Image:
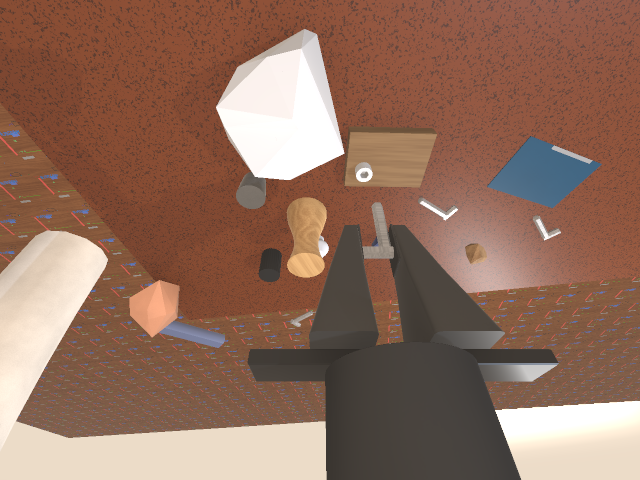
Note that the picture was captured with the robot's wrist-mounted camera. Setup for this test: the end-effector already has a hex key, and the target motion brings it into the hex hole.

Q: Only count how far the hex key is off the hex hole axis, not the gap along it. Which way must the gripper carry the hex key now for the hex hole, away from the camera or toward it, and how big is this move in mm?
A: Away from the camera, 22 mm.
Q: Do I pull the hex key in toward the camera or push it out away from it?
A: Push it out away from the camera, 22 mm.
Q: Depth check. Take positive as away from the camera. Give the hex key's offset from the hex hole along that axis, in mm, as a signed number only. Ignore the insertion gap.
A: -22
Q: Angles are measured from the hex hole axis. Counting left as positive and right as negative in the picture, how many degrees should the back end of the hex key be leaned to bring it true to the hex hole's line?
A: -2°
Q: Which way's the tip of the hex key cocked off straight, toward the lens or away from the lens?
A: Toward
